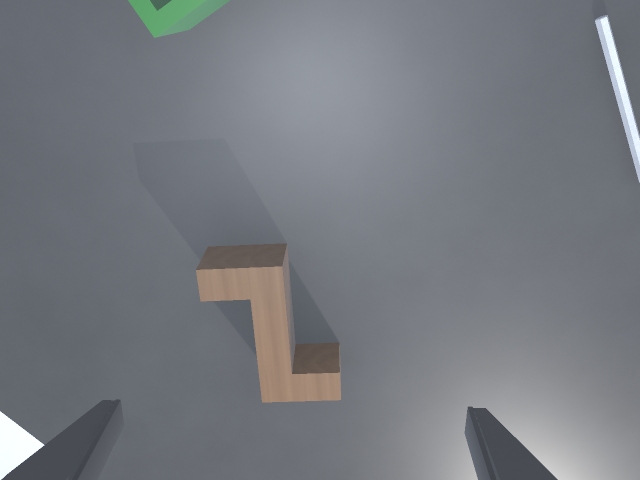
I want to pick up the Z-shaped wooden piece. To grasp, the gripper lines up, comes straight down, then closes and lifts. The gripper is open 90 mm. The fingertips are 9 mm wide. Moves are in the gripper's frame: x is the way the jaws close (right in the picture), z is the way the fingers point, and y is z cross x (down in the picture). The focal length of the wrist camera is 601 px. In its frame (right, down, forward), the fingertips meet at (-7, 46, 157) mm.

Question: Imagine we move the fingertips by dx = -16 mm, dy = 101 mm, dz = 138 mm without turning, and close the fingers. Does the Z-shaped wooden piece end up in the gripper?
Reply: No

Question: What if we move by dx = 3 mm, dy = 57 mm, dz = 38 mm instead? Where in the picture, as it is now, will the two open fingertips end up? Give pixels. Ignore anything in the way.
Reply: (185, 473) and (437, 479)

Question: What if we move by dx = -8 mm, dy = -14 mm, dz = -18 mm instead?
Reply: (54, 414) and (452, 423)

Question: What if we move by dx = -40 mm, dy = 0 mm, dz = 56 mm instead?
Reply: (63, 308) and (319, 312)

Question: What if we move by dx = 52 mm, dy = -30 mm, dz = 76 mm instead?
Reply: (324, 212) and (576, 215)

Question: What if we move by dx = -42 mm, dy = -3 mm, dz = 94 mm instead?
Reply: (96, 255) and (316, 259)

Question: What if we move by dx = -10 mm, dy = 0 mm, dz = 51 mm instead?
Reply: (143, 316) and (407, 320)

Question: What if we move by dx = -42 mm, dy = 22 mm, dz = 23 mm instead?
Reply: (23, 417) and (308, 424)
